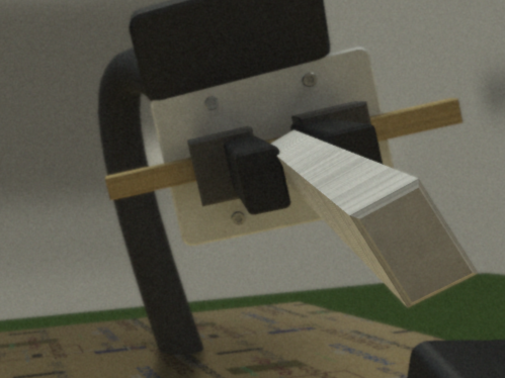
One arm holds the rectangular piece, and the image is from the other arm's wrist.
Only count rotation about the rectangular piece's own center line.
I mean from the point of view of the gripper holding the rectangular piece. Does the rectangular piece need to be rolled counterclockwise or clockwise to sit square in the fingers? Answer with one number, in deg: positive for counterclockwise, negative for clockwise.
+19
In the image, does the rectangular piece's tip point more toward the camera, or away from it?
toward
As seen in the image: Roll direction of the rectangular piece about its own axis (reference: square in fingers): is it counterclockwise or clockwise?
counterclockwise
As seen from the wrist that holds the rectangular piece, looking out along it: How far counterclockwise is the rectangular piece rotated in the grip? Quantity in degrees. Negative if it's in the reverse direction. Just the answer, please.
-19
